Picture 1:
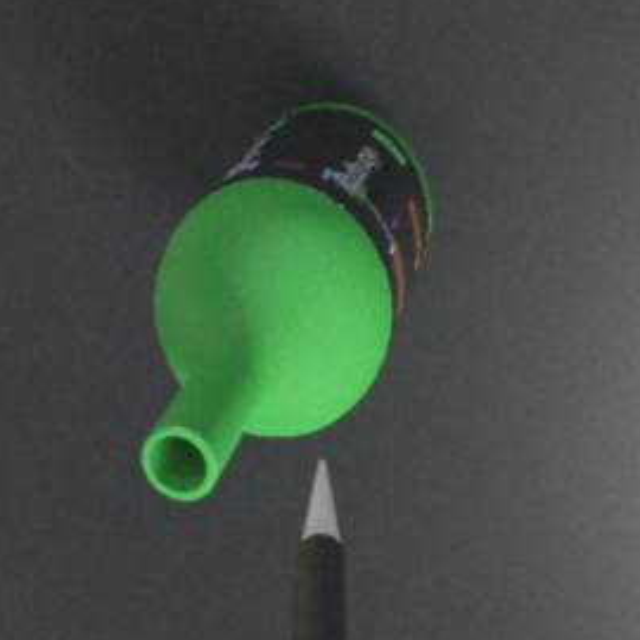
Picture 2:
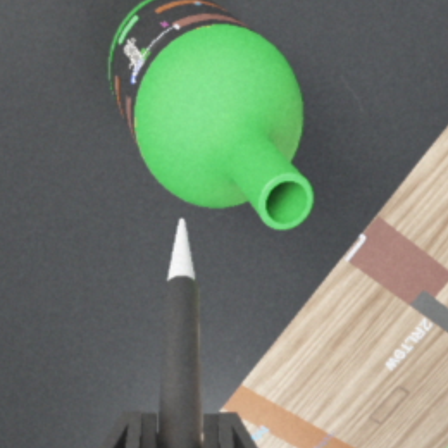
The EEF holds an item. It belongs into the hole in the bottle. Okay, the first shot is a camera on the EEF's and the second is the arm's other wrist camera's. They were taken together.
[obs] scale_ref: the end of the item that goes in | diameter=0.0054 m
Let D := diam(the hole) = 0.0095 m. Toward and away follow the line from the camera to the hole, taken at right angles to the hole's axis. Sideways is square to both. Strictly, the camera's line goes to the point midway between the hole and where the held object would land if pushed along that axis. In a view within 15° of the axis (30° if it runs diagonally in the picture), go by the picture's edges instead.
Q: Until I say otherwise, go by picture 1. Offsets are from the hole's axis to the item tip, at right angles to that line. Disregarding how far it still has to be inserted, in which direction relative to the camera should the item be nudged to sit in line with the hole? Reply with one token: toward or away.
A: away
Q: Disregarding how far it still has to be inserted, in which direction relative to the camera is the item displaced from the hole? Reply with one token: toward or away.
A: toward
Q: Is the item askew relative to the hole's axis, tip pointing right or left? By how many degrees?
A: Left, 8°
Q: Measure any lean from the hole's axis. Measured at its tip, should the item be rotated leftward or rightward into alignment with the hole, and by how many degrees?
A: Rightward, 8°
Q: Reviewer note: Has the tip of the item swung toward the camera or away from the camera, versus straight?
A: The tip has swung 8° away from the camera.
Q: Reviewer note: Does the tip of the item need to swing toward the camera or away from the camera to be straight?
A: The tip needs to swing 8° toward the camera.
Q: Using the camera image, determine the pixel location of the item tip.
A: [322, 463]
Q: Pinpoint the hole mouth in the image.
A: [178, 464]
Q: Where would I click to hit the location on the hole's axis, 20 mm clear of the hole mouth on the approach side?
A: [139, 527]
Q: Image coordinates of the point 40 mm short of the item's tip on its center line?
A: [320, 592]
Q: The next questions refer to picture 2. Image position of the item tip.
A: [182, 221]
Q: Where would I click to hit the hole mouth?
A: [286, 202]
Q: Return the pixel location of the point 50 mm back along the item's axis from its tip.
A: [180, 348]
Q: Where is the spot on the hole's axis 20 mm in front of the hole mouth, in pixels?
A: [315, 237]
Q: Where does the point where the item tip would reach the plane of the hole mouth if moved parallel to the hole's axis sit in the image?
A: [181, 221]
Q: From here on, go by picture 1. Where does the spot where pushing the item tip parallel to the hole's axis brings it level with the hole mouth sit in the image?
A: [322, 462]
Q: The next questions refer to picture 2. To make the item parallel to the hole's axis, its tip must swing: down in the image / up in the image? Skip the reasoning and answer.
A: Down
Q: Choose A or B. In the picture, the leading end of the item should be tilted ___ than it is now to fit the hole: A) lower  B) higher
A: A
